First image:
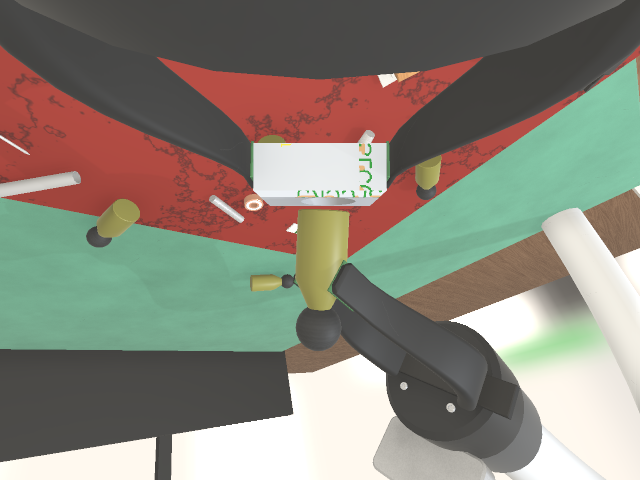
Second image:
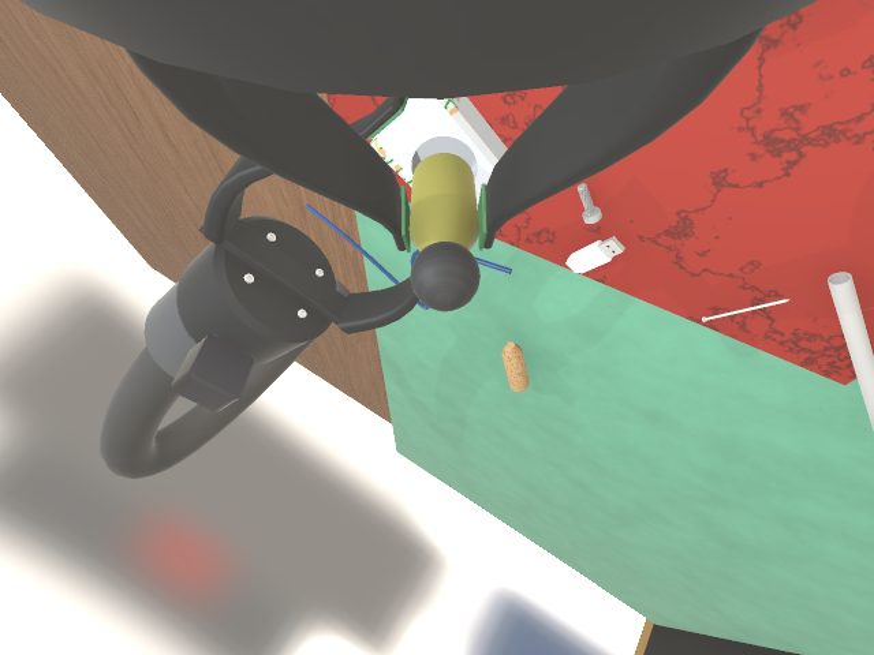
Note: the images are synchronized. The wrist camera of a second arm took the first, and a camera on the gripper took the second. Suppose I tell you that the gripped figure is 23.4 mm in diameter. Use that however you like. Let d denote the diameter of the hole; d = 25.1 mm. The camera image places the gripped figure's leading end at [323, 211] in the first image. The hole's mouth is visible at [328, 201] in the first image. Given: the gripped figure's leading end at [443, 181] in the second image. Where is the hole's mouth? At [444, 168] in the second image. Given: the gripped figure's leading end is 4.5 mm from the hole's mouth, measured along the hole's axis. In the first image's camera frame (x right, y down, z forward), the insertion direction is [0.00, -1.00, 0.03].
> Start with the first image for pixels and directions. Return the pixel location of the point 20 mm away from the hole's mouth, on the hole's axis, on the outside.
[328, 245]

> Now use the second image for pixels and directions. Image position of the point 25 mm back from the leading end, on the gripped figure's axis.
[444, 220]

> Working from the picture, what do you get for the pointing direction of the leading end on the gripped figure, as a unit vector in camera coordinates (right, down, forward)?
[0.00, -0.75, 0.66]

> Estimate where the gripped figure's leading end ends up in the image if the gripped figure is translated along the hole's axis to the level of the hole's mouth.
[443, 175]

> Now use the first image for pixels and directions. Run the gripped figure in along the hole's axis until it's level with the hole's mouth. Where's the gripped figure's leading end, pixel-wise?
[323, 201]

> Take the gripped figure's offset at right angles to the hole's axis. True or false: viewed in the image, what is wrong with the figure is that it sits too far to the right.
False

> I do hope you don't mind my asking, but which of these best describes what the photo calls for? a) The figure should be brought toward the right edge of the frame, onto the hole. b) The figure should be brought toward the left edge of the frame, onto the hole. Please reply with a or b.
a

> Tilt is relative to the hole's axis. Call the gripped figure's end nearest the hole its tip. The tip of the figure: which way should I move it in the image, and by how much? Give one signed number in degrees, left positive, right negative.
2.6°

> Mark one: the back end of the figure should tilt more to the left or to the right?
right

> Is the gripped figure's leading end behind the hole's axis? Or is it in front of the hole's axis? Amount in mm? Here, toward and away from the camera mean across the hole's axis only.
1.9 mm in front

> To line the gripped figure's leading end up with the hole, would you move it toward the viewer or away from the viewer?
away

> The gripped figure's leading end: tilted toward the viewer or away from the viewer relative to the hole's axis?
toward

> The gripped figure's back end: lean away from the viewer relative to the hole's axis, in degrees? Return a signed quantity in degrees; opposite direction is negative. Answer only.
3.1

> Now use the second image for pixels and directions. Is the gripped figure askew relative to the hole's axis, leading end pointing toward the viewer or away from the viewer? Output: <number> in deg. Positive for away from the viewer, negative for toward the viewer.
0.6

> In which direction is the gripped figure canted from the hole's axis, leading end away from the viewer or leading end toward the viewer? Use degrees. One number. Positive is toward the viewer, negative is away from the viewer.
-0.6

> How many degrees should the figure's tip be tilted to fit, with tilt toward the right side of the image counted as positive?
4.0°
